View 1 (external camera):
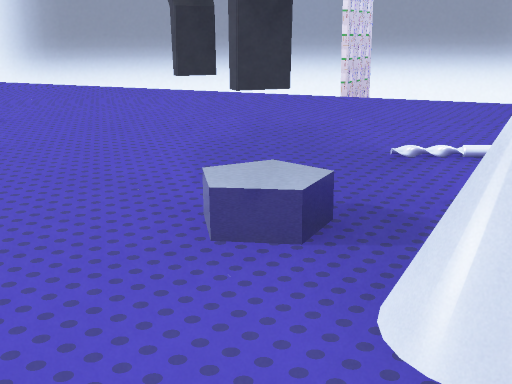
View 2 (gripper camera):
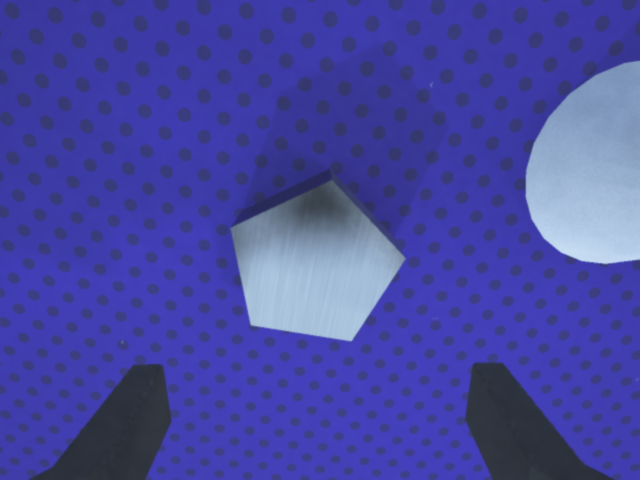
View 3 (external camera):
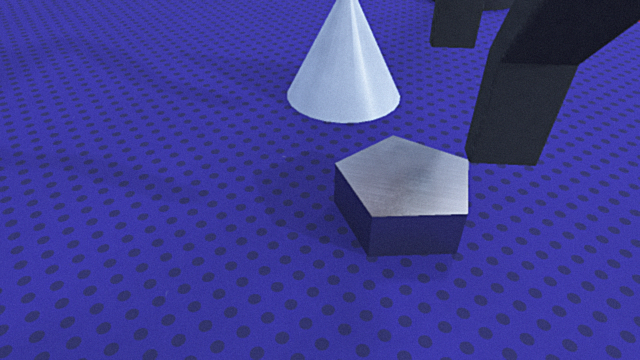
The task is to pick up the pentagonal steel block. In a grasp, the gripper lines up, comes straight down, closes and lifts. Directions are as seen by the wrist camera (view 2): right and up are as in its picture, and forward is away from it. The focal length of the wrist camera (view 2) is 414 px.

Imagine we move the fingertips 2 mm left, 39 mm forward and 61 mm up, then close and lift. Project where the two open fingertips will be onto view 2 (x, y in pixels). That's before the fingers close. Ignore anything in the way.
[202, 175] and [422, 175]

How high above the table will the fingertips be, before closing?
3 mm

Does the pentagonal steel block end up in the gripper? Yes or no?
No
